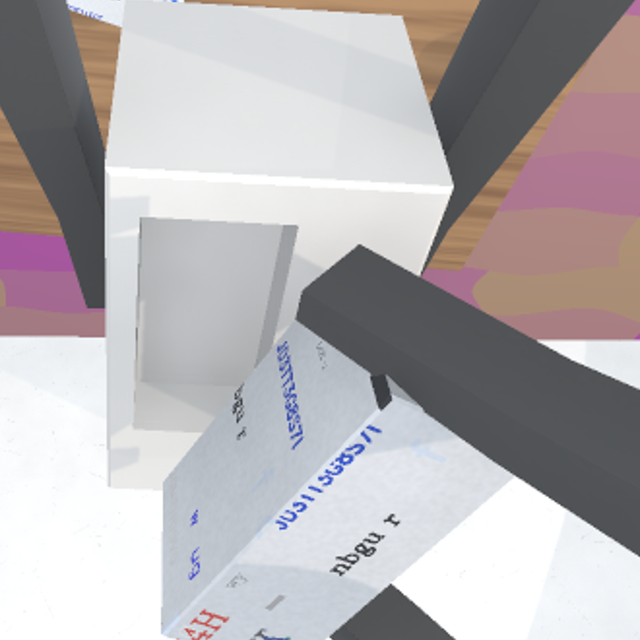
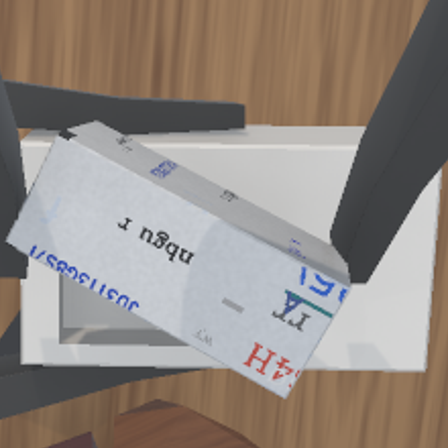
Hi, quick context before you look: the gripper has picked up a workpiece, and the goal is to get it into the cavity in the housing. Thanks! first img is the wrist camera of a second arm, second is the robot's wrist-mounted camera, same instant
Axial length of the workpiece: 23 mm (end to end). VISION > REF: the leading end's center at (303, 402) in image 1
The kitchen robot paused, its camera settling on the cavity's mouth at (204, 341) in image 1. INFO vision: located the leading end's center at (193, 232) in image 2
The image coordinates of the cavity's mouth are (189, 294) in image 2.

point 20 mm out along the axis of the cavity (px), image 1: (204, 475)
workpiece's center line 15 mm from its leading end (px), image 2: (179, 252)
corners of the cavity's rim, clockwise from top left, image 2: (58, 239), (323, 243), (317, 348), (58, 344)
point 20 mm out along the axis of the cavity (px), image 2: (198, 331)
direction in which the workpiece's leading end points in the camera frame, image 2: [0.22, -0.17, 0.96]
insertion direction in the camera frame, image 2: [0.03, -0.19, 0.98]
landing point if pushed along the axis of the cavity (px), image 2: (189, 221)
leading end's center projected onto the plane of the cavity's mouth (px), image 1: (297, 344)
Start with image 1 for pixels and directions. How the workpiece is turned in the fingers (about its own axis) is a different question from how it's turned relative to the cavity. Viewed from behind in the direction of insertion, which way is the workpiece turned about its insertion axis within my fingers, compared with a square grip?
Clockwise
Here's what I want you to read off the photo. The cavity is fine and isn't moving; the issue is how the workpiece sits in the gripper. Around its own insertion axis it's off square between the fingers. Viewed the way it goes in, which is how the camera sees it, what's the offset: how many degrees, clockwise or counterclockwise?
26 degrees clockwise
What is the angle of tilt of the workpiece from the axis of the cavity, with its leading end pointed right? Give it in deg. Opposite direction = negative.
-2
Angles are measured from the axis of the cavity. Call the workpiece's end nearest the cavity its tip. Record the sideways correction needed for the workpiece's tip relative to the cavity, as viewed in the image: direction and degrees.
Right, 2°
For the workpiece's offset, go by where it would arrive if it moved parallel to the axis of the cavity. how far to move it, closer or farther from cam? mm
closer, 1.5 mm
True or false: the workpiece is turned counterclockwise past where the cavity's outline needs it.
False
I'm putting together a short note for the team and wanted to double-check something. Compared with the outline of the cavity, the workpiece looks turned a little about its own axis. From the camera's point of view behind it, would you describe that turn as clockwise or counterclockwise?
Clockwise
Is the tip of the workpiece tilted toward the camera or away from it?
away
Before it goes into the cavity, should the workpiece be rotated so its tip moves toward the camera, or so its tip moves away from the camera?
It should be rotated so its tip moves toward the camera.
